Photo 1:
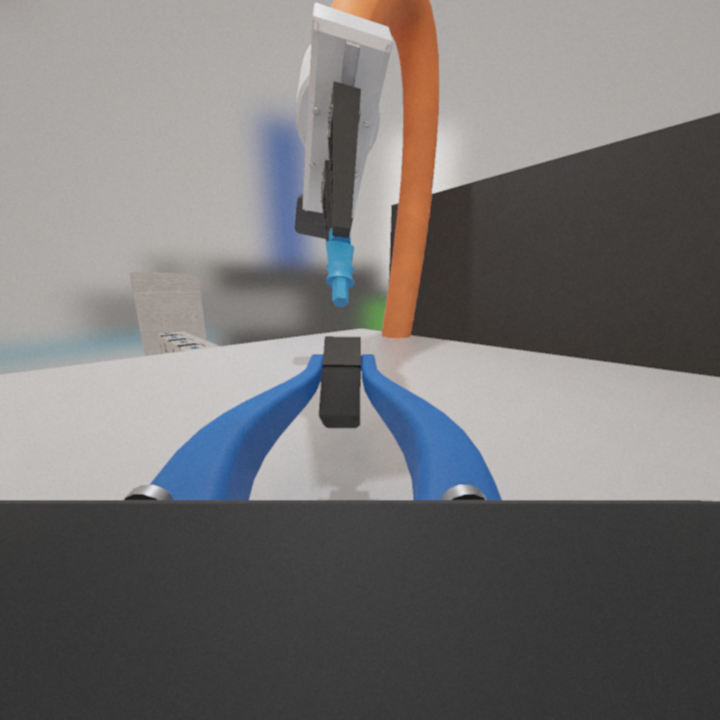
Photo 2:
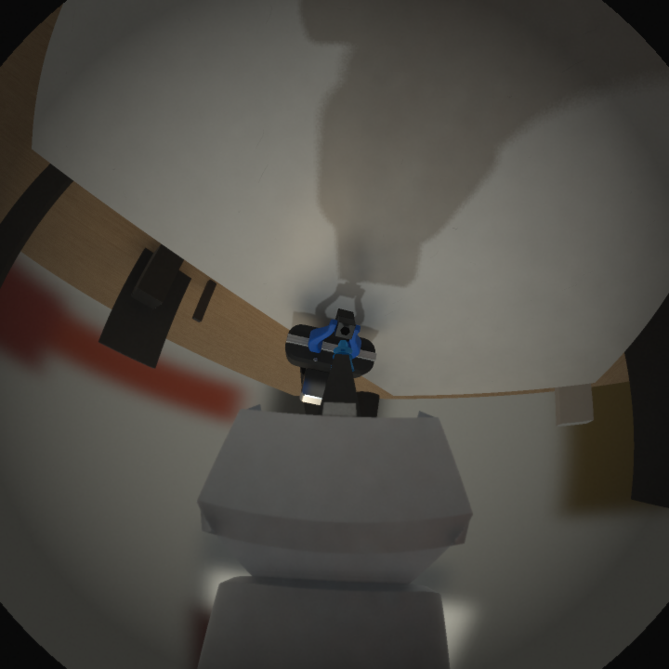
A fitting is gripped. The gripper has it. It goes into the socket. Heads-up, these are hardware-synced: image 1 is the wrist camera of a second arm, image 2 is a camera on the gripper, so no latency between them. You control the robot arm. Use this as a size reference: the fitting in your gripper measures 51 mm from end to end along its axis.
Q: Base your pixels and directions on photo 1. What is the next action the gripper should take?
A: Tilt the fitting's back end 3° right, pivoting on its tip. Twist it 13° clockwise, as seen from its back end. Shift the fitting 2.4 mm right and 1.3 mm away from the camera. Then guide it straight in.
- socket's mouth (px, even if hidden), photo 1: (343,344)
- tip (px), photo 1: (340,302)
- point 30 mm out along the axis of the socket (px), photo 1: (345,293)
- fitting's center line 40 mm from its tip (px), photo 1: (339,246)
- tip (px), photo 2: (343,343)
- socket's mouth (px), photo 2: (345,331)
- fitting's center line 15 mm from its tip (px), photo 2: (342,352)
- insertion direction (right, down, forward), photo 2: [0.00, -0.43, 0.90]
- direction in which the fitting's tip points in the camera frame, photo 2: [0.04, -0.41, 0.91]
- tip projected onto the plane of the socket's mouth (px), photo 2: (342,331)
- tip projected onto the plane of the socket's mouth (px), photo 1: (338,342)
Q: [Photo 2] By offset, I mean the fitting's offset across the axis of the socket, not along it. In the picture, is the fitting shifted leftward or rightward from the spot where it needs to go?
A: It's shifted leftward.
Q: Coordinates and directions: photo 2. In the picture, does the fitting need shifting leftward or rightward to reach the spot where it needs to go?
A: It needs shifting rightward.
